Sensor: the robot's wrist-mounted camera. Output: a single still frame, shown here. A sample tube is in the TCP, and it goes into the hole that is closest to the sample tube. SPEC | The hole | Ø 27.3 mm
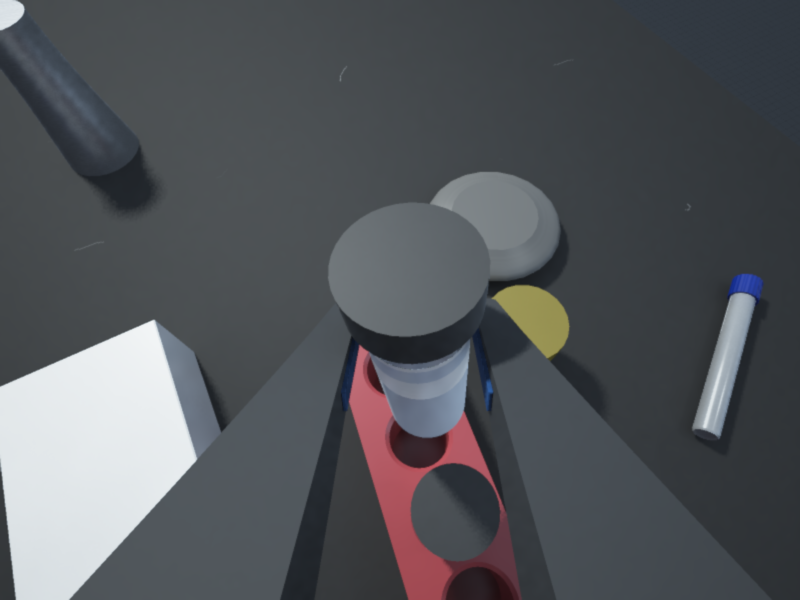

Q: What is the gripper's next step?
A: Tilt the sample tube's back end 4 degrees to the right and 3 degrees toward the bottom of the picture, pivoting on its tip. Move the sample tube 2.6 mm to the left. Then slide it straight in.
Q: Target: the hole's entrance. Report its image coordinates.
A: [419, 436]
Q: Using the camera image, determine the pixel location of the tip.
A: [427, 401]
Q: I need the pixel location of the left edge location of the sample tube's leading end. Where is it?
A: [394, 401]
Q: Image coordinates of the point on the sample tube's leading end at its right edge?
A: [460, 400]
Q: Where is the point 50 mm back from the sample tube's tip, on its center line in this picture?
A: [418, 335]
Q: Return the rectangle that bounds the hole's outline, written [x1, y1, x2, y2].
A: [389, 406, 449, 467]
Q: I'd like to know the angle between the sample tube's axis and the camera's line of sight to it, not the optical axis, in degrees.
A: 18 degrees
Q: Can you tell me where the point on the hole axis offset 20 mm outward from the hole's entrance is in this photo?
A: [419, 426]
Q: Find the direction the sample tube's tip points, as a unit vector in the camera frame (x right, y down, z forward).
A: [0.08, 0.50, 0.86]
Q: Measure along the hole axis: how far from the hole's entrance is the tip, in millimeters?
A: Unclear from nearly end-on: probably 47 to 69 mm. A side view would help.
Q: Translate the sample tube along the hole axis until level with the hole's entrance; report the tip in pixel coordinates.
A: [424, 435]
